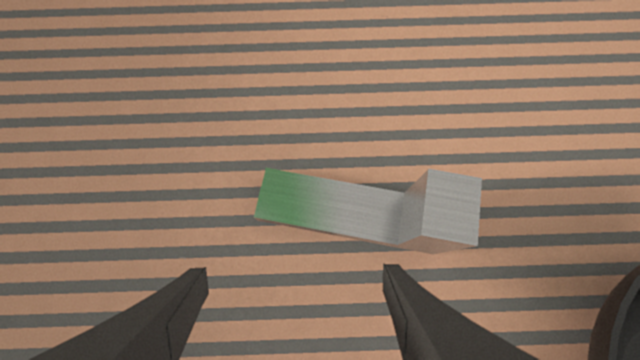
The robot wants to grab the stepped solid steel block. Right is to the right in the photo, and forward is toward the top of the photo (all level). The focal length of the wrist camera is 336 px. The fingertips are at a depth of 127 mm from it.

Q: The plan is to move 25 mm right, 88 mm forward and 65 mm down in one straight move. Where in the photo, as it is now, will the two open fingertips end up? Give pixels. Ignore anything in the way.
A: [292, 135] and [396, 133]

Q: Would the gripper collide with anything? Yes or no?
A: Yes
